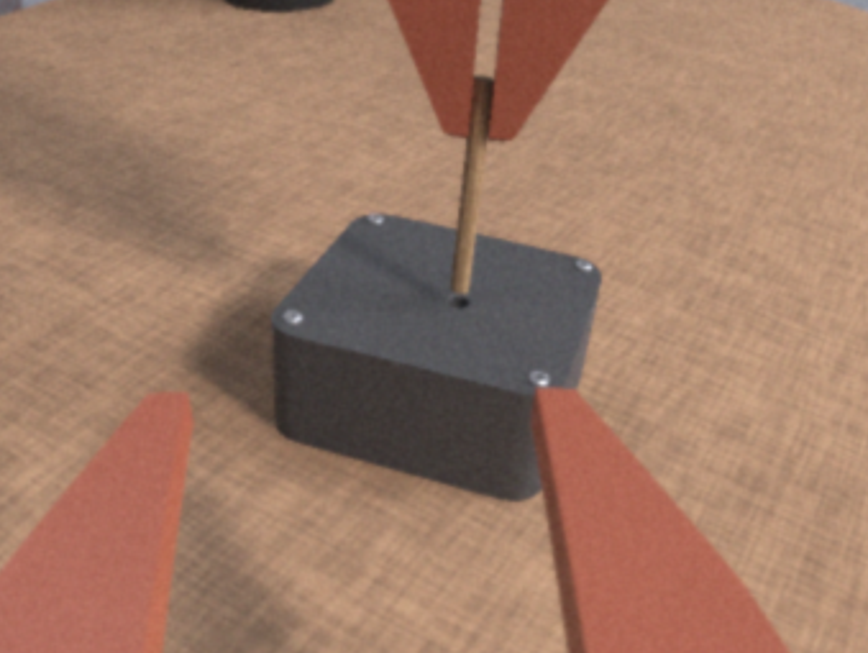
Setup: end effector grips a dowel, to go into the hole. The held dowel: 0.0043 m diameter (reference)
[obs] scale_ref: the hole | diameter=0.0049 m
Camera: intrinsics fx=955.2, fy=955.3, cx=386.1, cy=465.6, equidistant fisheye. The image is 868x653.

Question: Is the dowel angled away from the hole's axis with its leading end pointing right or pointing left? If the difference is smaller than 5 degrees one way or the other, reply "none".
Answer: none

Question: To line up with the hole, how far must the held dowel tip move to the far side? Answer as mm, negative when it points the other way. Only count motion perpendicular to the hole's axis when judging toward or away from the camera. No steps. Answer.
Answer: 2.3
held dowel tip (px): [459, 289]
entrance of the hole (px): [458, 301]
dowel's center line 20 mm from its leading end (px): [468, 208]
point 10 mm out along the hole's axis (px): [462, 264]
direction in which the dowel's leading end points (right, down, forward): [-0.07, 0.78, 0.62]
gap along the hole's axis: 4.7 mm
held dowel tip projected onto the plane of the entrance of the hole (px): [457, 306]
